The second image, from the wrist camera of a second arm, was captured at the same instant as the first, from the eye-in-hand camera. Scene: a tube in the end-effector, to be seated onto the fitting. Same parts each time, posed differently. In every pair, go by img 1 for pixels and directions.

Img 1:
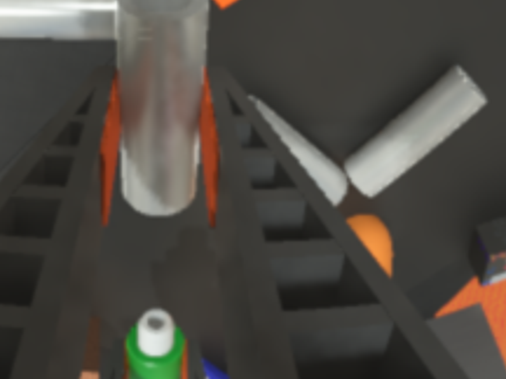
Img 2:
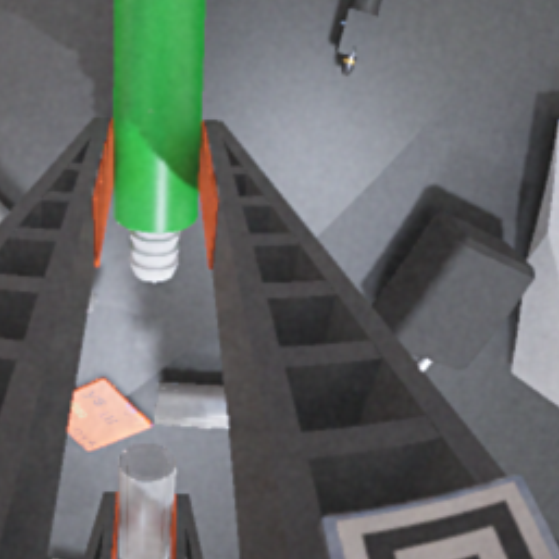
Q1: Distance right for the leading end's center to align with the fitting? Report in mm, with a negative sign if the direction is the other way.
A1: 0.0
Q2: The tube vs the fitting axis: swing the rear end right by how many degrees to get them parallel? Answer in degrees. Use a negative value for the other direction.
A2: 0
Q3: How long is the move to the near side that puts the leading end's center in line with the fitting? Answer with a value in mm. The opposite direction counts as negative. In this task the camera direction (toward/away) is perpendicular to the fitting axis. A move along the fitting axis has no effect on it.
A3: 0.0
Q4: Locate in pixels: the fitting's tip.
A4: (156, 321)
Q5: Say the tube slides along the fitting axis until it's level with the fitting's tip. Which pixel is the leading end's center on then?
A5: (156, 321)

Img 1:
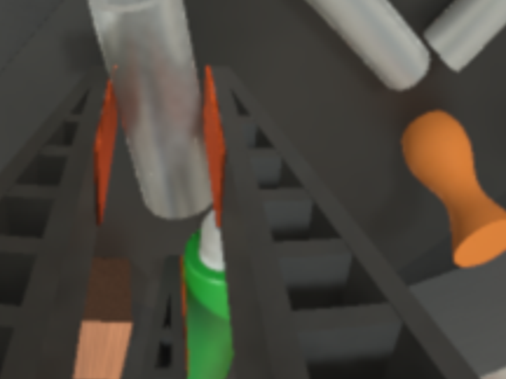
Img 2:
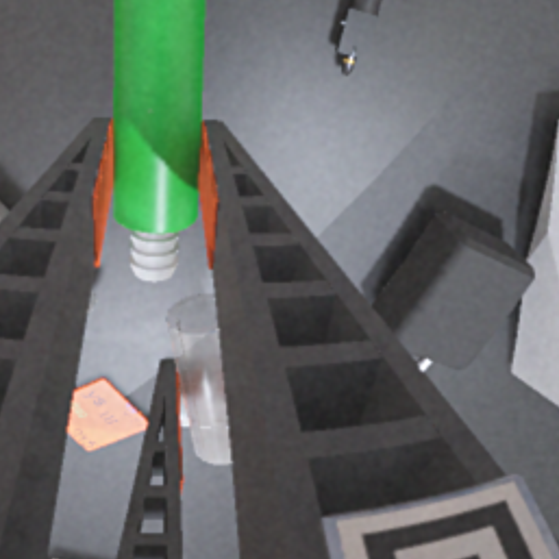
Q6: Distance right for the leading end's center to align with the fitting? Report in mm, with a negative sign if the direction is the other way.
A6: 11.0
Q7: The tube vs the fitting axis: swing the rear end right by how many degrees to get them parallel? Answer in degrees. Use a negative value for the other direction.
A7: 12
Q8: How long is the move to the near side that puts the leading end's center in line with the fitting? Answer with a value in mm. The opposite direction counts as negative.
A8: -2.0
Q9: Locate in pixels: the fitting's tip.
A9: (226, 219)
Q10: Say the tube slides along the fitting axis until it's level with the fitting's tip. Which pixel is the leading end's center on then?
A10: (178, 222)
